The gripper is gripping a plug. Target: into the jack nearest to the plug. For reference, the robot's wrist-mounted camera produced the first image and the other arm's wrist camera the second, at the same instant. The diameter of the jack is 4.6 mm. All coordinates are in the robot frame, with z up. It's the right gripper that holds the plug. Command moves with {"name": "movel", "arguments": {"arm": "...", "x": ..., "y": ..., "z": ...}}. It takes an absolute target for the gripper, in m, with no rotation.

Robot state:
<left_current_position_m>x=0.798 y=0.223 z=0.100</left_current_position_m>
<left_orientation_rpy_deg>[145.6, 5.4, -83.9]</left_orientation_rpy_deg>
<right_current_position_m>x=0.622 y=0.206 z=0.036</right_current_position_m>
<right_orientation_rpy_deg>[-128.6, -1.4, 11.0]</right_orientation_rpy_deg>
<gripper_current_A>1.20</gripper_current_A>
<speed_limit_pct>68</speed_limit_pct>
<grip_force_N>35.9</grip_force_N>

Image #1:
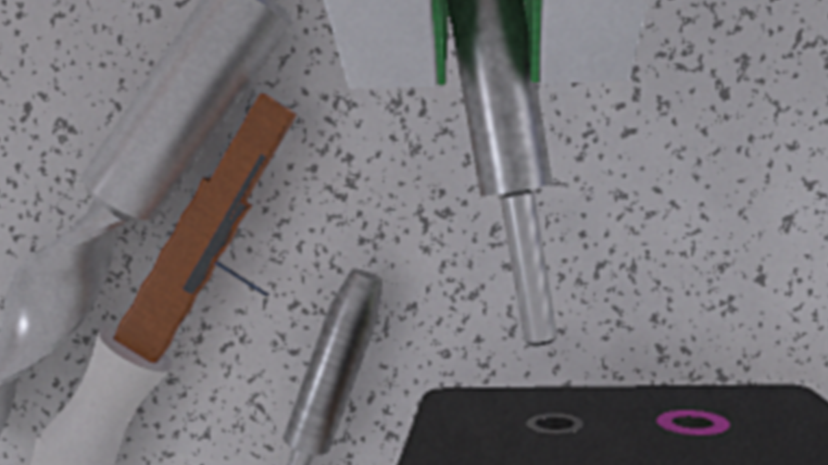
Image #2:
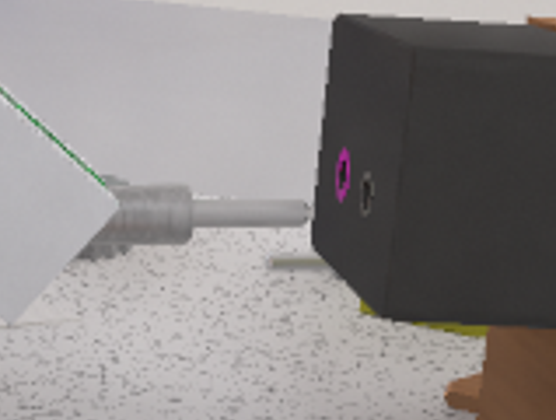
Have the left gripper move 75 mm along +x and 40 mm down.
{"name": "movel", "arguments": {"arm": "left", "x": 0.873, "y": 0.223, "z": 0.060}}
